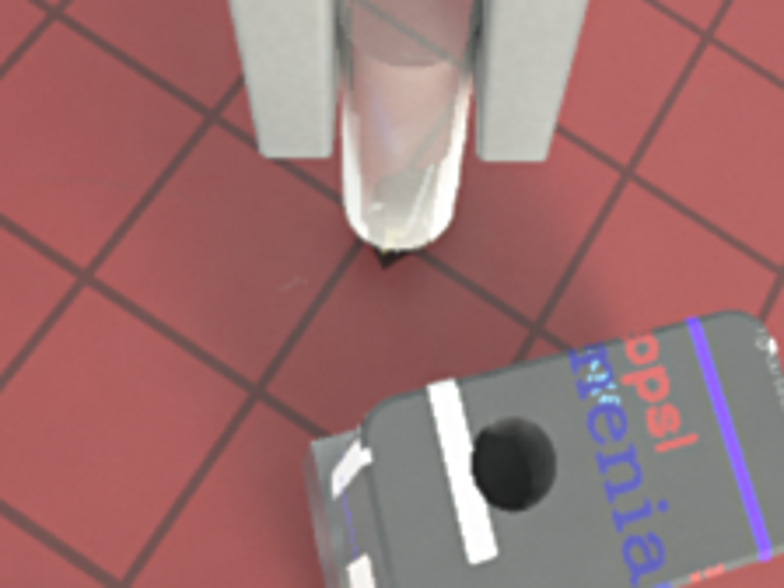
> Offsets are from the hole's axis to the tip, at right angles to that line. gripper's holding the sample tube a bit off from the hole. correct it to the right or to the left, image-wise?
to the right
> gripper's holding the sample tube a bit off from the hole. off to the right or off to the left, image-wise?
to the left
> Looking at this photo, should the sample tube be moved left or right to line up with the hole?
It should be moved right.
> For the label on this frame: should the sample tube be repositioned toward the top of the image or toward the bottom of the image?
Bottom
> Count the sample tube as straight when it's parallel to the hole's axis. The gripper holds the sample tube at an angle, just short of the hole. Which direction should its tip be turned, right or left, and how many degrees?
Left, 6 degrees
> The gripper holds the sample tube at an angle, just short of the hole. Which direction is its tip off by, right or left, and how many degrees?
Right, 6 degrees
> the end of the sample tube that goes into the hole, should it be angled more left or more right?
left
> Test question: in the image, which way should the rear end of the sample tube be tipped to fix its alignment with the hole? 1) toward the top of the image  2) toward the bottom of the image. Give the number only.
2
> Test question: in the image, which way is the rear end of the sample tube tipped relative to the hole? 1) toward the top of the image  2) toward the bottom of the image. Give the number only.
1
